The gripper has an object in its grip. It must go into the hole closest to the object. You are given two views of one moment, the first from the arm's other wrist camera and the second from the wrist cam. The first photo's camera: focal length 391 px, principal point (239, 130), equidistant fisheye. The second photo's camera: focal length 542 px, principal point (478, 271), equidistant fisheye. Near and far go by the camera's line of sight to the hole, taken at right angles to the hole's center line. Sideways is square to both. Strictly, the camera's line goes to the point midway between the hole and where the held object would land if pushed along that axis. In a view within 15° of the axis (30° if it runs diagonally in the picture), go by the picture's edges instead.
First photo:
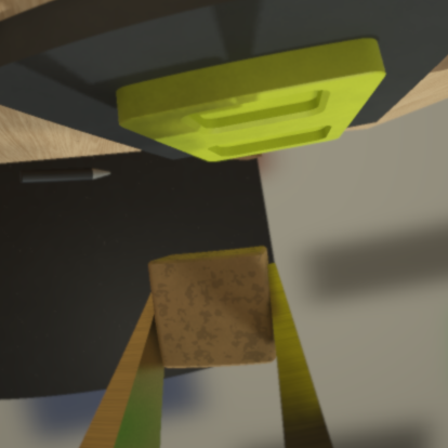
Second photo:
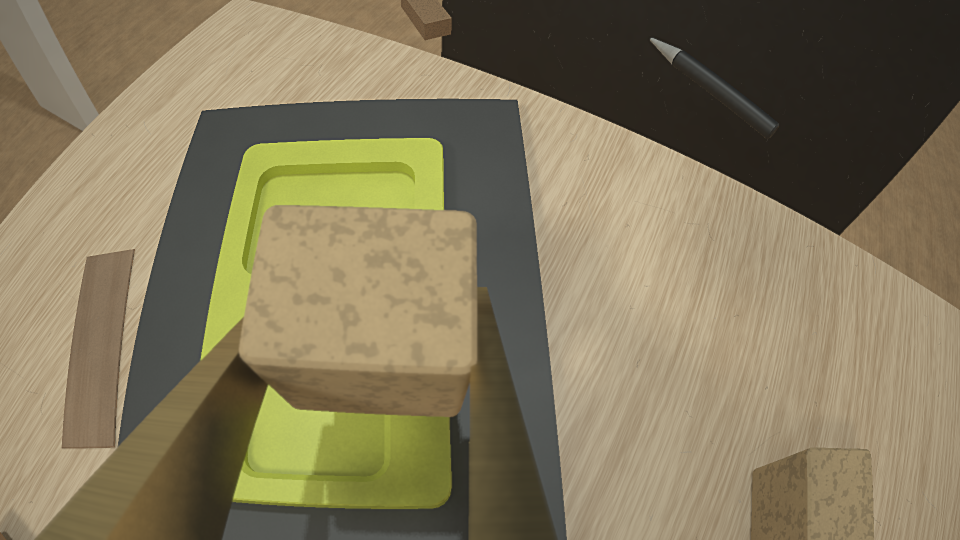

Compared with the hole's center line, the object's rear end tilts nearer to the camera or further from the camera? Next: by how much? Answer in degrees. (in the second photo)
Nearer, 3.9°

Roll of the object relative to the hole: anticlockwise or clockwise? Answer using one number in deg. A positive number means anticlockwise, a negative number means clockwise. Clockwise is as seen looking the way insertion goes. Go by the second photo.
-2.3

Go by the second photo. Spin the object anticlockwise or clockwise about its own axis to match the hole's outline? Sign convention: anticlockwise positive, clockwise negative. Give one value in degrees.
2.3
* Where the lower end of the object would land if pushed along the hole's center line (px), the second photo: (393, 403)
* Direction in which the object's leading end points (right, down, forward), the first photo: [-0.12, -0.97, 0.23]
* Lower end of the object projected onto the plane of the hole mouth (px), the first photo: (191, 130)
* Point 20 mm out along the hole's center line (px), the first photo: (268, 170)
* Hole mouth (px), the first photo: (258, 115)
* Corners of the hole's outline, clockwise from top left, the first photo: (182, 117), (325, 89), (318, 113), (207, 134)
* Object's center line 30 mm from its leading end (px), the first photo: (220, 332)
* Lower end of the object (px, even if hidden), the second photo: (377, 350)
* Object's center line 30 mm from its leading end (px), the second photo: (364, 300)
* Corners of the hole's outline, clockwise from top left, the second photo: (250, 361), (384, 362), (383, 475), (240, 470)
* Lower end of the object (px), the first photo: (210, 253)
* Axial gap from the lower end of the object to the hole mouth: 46 mm
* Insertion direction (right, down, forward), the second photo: [-0.06, 0.49, 0.87]
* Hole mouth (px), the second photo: (312, 416)
